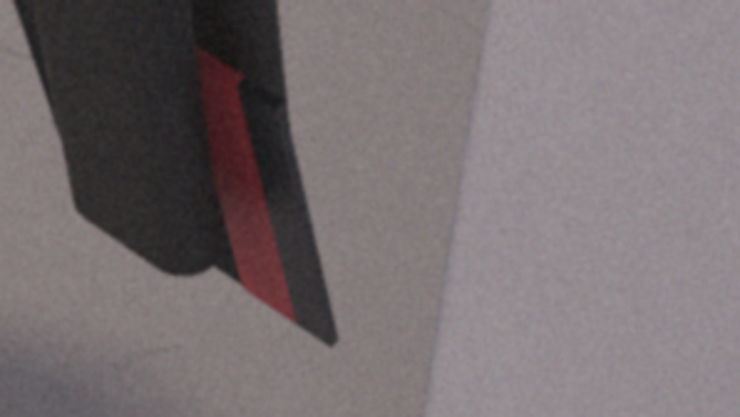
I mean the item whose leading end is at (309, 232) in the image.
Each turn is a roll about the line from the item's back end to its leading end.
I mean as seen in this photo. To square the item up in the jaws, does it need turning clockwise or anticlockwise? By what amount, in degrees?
6 degrees clockwise
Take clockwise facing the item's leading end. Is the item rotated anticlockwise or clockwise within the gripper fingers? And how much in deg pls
6 degrees anticlockwise
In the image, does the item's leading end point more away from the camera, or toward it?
toward
